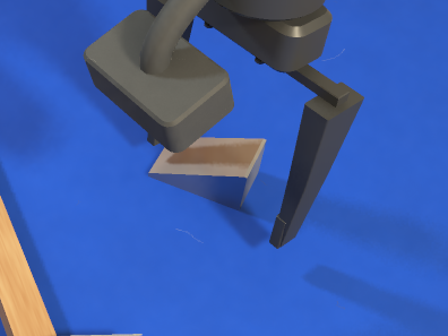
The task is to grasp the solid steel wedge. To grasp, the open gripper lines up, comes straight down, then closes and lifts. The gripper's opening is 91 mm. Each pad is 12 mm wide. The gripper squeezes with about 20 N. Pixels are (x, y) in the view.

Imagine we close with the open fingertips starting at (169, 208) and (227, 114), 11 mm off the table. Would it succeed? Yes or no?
Yes
